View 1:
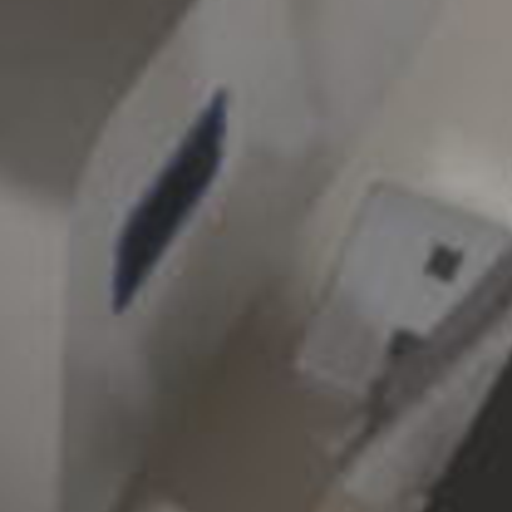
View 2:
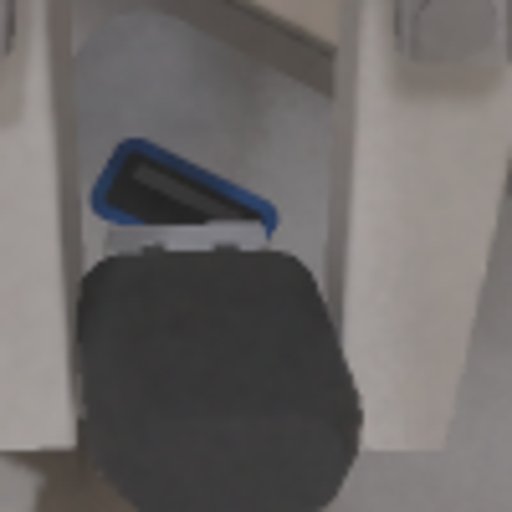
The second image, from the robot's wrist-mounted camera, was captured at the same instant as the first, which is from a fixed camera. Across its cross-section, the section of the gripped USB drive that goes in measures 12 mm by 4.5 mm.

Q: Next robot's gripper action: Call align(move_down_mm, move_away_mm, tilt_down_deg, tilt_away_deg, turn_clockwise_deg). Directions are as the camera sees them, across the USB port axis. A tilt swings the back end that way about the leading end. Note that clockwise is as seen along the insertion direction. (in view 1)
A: align(-1.1, 0.7, -2, 2, 30)
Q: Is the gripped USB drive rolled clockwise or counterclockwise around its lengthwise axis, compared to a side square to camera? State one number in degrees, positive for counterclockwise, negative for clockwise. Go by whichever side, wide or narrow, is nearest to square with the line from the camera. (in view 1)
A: -14
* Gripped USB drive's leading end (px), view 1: [339, 281]
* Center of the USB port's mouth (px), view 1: [170, 199]
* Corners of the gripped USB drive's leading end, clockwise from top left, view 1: [377, 176], [388, 202], [301, 386], [288, 362]
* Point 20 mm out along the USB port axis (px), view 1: [490, 314]
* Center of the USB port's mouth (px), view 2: [184, 208]
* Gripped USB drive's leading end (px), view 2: [183, 251]
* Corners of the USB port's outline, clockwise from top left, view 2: [131, 148], [267, 215], [235, 267], [100, 202]
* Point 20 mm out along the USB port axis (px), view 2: [214, 296]
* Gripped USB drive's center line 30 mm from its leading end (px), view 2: [219, 404]
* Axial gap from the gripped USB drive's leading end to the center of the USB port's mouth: 11 mm
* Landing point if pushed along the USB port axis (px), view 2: [168, 204]
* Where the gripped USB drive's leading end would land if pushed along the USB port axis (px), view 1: [160, 217]
